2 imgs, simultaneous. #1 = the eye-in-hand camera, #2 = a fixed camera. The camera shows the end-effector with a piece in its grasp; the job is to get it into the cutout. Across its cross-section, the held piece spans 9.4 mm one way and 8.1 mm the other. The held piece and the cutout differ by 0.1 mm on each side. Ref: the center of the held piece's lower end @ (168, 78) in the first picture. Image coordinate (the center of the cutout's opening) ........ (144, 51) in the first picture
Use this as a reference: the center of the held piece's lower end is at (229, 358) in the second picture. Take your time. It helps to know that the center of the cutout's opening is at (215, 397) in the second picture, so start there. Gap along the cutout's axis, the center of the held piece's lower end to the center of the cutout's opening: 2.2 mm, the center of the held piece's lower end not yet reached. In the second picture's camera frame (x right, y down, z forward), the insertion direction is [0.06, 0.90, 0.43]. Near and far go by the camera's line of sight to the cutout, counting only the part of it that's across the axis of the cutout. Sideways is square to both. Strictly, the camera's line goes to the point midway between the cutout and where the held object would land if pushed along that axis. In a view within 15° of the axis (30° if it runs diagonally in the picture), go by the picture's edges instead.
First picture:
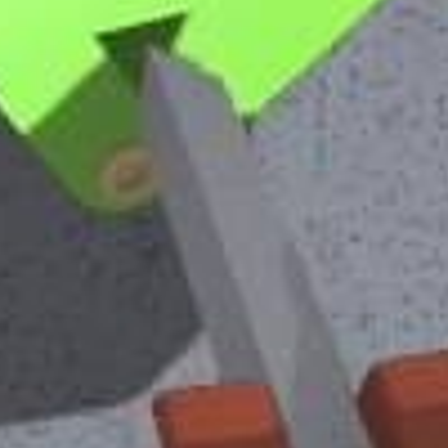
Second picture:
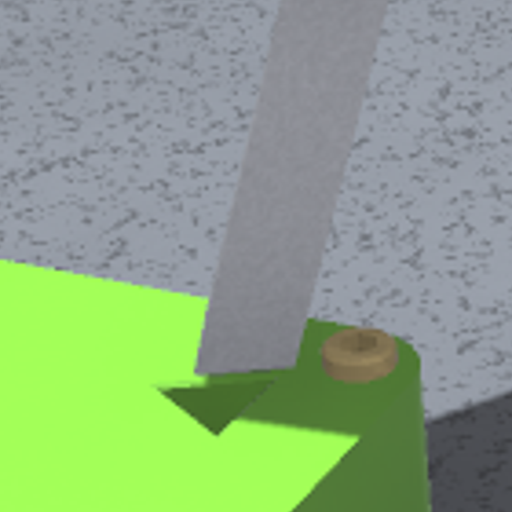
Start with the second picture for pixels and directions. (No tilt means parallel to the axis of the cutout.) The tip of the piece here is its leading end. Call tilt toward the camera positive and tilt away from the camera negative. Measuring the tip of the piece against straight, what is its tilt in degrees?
-4°

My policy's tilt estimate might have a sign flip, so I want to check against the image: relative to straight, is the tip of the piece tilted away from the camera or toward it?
The tip is tilted away from the camera.
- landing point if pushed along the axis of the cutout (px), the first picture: (158, 69)
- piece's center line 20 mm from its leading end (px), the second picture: (280, 151)

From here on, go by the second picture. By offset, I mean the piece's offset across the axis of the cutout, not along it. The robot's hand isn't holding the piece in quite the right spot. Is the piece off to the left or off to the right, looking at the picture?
It's off to the right.

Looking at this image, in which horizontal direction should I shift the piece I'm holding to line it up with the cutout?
To the left.
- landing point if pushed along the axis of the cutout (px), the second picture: (231, 382)

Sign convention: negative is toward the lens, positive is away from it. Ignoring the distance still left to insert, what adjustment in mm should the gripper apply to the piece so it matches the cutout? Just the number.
-2.3
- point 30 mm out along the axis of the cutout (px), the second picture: (181, 67)

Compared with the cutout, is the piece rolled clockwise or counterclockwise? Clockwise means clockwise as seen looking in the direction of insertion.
clockwise
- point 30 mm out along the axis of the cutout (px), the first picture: (297, 187)

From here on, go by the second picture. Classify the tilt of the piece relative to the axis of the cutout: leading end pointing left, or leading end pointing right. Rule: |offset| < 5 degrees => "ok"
left

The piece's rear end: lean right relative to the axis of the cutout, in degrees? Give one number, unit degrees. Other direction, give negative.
+17

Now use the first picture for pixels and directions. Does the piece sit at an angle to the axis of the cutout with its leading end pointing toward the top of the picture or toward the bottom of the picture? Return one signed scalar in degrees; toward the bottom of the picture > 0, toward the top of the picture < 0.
-17

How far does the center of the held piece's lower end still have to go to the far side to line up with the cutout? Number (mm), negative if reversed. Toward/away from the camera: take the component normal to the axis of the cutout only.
-2.6

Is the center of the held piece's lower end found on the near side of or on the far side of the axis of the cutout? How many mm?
far side, 2.6 mm
